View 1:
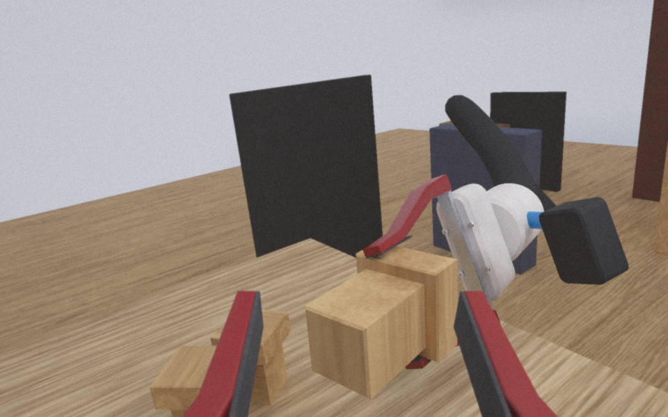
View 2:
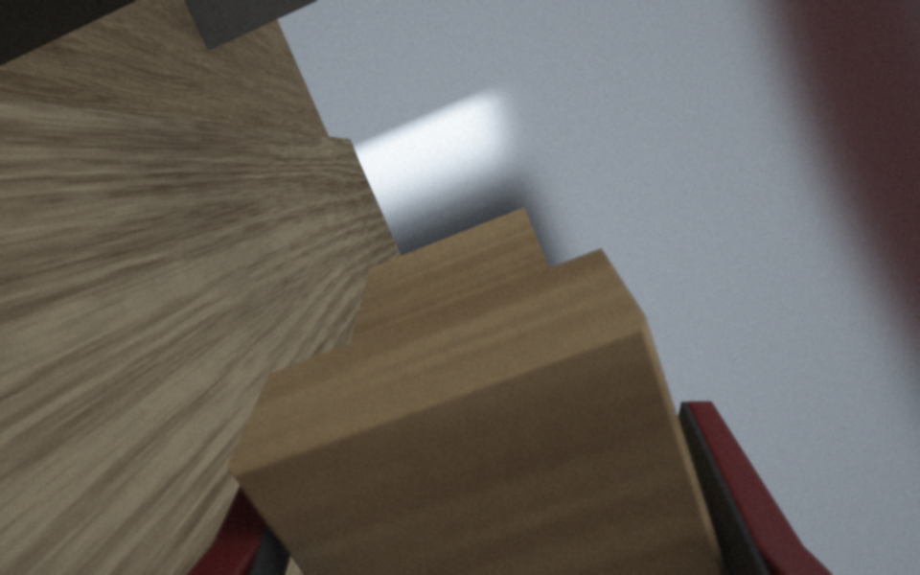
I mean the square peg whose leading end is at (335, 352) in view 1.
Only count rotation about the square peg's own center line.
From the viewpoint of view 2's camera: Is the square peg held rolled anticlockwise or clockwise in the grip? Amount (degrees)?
anticlockwise, 22 degrees

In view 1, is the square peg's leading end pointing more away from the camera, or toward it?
toward

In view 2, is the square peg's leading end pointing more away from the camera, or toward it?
away

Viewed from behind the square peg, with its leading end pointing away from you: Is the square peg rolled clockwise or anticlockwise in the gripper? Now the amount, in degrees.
anticlockwise, 22 degrees
